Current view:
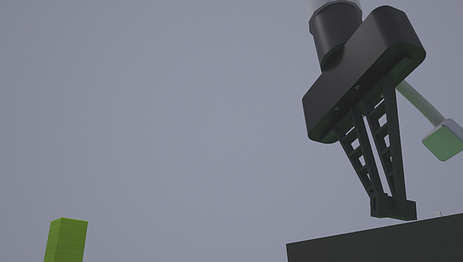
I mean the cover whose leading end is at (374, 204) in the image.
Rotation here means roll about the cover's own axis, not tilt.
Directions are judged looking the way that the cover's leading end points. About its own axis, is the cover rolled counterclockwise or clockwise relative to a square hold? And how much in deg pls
counterclockwise, 18 degrees
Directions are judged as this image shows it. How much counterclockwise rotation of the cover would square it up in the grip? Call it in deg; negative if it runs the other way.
18
